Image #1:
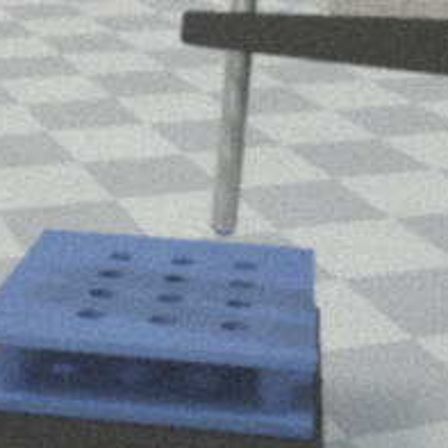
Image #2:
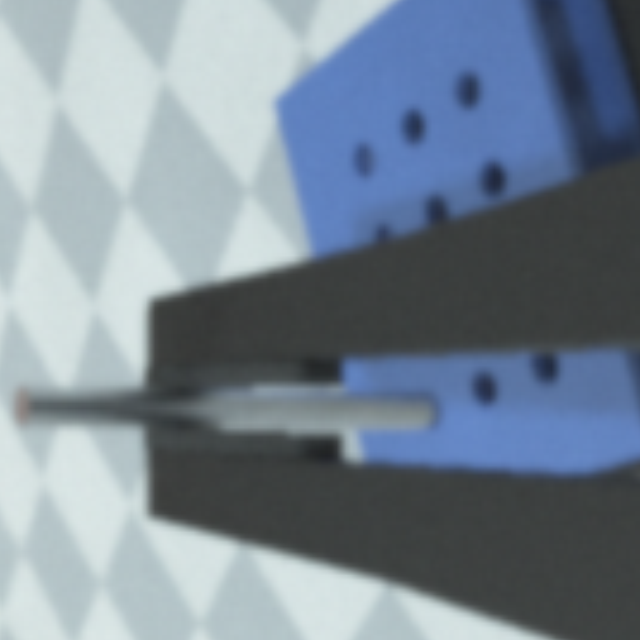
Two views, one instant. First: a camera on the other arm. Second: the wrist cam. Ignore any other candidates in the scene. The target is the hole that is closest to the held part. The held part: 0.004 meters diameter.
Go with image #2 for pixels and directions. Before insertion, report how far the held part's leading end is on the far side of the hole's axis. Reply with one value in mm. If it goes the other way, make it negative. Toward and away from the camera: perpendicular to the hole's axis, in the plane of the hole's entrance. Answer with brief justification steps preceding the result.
Image #2: leading end at (431, 411), hole at (544, 365)
Image #1: leading end at (222, 236), hole at (236, 326)
Let g be the gap along the axis, d the offset away from image #2's camera, and s the offset downward in image #2
s ≈ 3.0 mm
In image #2 it looks 12.2 mm out along the axis: 0.76 g + 0.66 d - 0.01 s = 12.2
In image #1 it looks -2.6 mm across the axis (right is positive): -0.99 d - 0.17 s = -2.6
Solving: g = 14.3 mm, d = 2.1 mm
=> 2.1
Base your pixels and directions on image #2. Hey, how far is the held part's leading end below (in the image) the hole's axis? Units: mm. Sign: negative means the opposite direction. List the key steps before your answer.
Leading end at (431, 411), hole at (544, 365)
Gap along the axis ≈ 14.3 mm
Pushed straight in, it lands at (536, 393)
Its miss has a component of 27.0 px down in the image
Scale that way ≈ 9.07 px/mm
Offset = 27.0 / 9.07 = 3.0 mm
=> 3.0
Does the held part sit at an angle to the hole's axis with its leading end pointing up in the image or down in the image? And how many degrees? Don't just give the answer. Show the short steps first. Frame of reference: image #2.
Leading end at (431, 411)
30 mm back along its center line: (185, 408)
If it were straight, that would be at (187, 451)
The difference has a component of 42.8 px up in the image
At about 10.06 px/mm, that's 42.8 / 10.06 = 4.3 mm
Its rear end leans asin(4.3 / 30) = 8° that way, so its leading end points down in the image
=> down, 8°
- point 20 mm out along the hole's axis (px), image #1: (243, 195)
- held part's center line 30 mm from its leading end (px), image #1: (241, 30)
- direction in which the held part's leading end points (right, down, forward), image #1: [-0.09, 1.00, 0.05]
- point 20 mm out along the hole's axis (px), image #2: (395, 388)
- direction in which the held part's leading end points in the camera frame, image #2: [0.92, 0.03, 0.40]
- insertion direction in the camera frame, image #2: [0.91, -0.12, 0.40]
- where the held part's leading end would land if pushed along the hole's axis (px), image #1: (217, 330)
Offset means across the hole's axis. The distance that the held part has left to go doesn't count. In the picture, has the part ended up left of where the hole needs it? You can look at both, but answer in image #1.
Yes
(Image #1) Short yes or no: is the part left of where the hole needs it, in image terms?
Yes
